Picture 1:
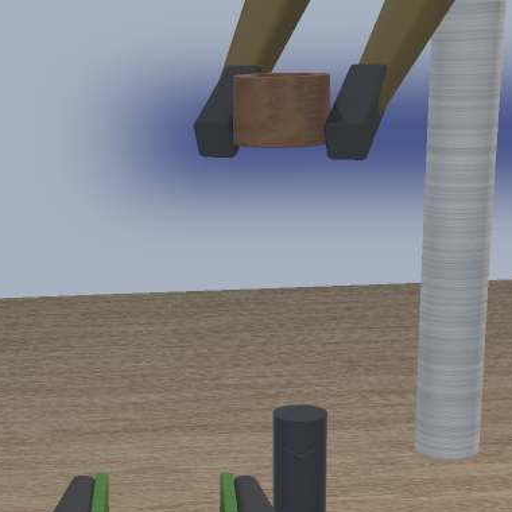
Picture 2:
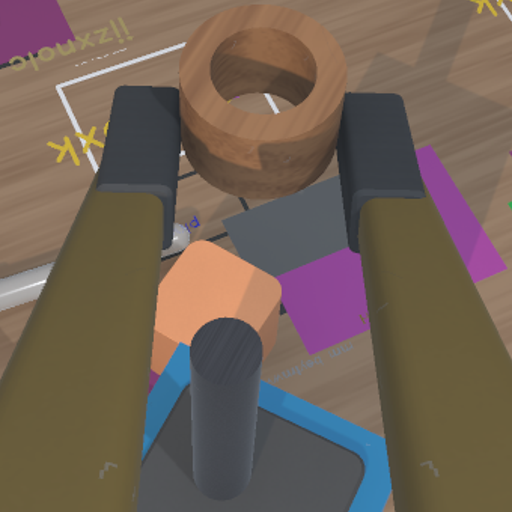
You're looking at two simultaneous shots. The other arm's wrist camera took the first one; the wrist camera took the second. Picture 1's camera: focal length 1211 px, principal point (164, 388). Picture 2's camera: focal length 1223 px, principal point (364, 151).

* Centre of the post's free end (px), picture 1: (300, 412)
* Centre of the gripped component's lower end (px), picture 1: (281, 143)
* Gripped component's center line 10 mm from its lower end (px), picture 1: (281, 89)
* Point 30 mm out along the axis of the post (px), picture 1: (301, 271)
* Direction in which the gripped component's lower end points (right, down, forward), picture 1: [0.03, 0.96, 0.29]
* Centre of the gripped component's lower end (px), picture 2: (259, 133)
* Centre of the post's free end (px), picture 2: (226, 350)
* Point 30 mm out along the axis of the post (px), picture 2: (229, 261)
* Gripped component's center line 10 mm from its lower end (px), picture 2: (262, 84)
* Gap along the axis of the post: 55.8 mm
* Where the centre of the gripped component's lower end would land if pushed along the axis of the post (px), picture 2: (246, 328)
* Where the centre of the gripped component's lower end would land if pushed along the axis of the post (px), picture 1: (280, 416)
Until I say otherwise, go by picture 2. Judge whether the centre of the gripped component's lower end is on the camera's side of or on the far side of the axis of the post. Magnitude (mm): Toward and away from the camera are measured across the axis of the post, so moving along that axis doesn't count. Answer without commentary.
Far side, 3.9 mm
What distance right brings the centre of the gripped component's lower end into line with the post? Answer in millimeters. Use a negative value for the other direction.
-3.0
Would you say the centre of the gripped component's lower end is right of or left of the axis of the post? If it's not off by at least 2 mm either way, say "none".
Right
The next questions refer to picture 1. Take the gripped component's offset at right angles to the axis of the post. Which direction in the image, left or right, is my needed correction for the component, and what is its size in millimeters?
Right, 4.0 mm
